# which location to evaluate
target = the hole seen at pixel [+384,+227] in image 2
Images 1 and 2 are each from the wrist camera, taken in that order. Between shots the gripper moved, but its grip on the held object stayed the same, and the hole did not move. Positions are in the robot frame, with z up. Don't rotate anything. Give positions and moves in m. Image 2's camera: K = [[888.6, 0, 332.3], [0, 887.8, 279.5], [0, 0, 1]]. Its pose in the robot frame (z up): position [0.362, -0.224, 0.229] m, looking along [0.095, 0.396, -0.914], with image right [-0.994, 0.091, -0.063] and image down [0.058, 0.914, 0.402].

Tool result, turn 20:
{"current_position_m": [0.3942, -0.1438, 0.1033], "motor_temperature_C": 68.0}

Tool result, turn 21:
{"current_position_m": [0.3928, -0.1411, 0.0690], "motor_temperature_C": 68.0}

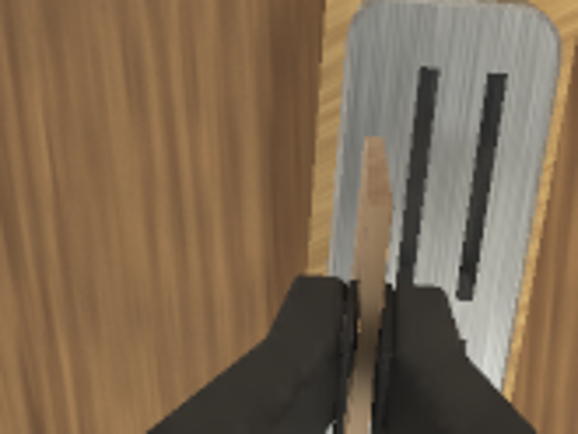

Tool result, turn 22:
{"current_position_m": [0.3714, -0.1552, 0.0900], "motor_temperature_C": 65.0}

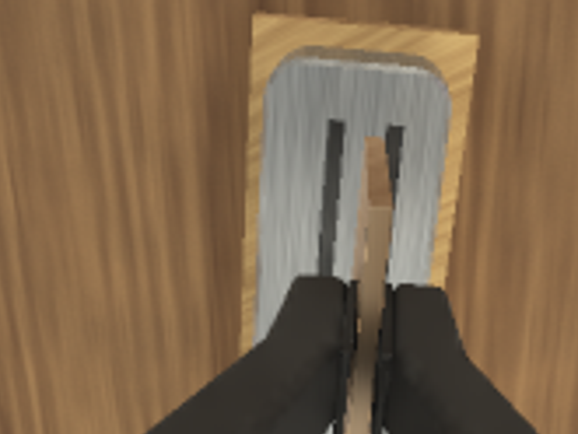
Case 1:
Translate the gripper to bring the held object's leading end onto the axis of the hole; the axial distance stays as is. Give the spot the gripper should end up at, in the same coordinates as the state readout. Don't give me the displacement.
[0.3677, -0.1486, 0.0900]
